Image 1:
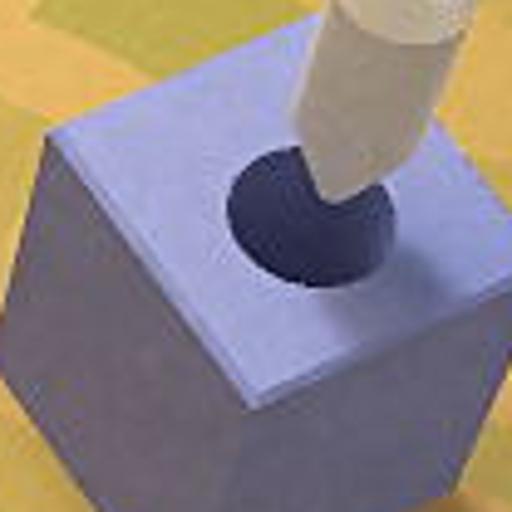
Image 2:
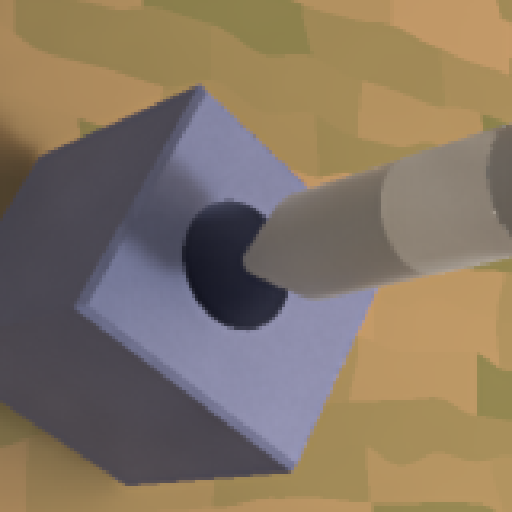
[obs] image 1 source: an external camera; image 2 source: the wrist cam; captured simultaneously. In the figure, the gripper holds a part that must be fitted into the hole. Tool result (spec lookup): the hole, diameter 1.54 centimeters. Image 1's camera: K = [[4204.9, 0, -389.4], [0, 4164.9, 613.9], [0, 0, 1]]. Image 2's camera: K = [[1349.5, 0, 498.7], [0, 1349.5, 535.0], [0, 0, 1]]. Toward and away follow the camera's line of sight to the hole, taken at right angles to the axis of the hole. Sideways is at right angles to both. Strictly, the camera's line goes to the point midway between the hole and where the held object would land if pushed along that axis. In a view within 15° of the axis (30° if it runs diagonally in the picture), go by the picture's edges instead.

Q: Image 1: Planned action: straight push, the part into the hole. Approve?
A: Yes. It's lined up and straight, so push it straight in.
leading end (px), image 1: (333,189)
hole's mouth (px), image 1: (311,216)
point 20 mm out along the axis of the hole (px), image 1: (358,84)
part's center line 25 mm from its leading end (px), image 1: (395,18)
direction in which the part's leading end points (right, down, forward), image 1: [-0.05, 0.49, 0.87]
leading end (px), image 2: (254,262)
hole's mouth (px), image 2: (238,265)
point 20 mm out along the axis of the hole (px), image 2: (345,236)
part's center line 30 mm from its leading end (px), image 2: (429,214)
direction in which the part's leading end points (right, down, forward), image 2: [-0.72, 0.02, 0.70]
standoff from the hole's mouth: 4.5 mm
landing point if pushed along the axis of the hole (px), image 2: (231,268)
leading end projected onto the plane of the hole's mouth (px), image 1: (323,218)
